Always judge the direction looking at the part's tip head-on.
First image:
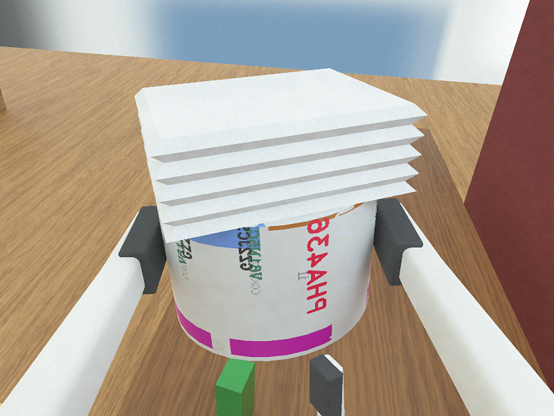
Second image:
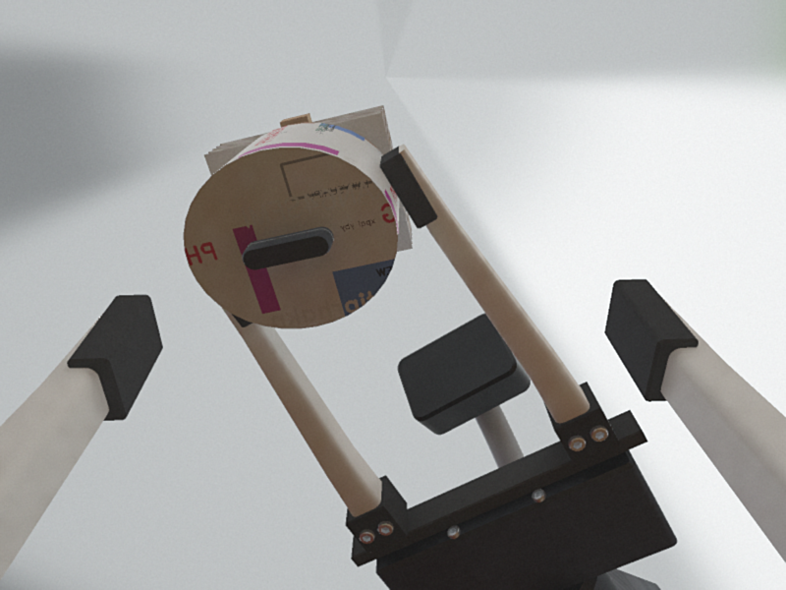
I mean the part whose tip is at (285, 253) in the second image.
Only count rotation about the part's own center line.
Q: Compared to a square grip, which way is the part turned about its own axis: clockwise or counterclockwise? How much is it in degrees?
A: Clockwise, 18.0°

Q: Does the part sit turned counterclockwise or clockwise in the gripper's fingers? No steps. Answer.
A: Clockwise

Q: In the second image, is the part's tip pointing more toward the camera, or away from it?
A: Toward
